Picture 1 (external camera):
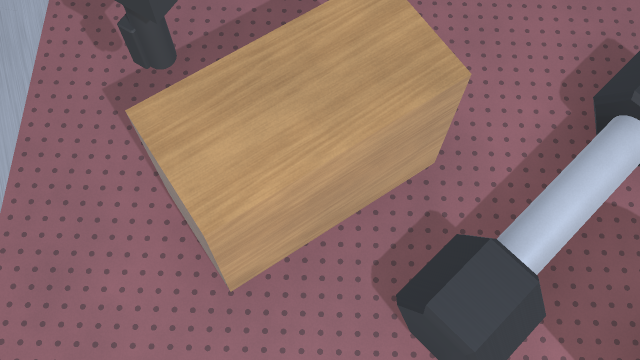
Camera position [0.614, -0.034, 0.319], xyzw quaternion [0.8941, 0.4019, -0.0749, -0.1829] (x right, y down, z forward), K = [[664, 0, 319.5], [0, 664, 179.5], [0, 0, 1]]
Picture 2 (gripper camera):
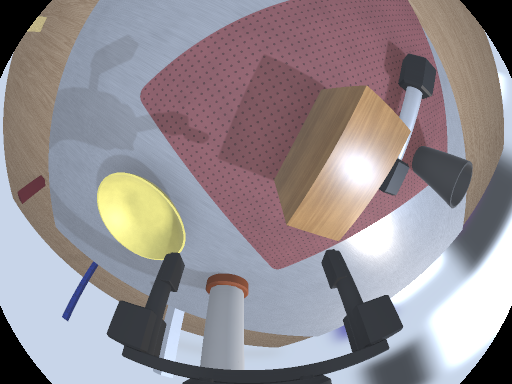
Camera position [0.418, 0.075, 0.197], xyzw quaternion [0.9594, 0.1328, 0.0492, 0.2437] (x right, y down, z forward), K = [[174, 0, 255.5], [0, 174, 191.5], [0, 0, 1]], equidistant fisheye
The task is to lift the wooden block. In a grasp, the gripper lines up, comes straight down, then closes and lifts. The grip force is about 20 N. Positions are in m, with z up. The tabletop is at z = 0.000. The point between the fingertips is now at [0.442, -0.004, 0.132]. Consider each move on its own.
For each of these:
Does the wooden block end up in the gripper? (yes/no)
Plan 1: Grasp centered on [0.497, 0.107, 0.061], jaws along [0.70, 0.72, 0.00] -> no
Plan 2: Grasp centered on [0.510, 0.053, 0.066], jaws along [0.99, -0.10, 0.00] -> yes
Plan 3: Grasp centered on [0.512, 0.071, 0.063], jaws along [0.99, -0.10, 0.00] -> yes
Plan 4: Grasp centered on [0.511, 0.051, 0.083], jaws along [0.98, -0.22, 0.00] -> yes
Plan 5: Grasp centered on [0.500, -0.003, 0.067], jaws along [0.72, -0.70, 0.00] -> no
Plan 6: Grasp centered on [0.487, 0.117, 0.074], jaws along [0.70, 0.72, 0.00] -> no
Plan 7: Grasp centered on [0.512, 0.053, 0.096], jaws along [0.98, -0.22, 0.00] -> no
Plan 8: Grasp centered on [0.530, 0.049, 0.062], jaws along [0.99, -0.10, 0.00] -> no
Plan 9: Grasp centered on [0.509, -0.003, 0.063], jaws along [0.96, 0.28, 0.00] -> no
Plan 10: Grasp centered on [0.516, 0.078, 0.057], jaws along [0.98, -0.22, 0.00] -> yes
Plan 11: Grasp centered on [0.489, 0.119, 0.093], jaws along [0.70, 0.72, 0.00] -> no
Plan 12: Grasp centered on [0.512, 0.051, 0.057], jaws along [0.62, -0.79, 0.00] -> no
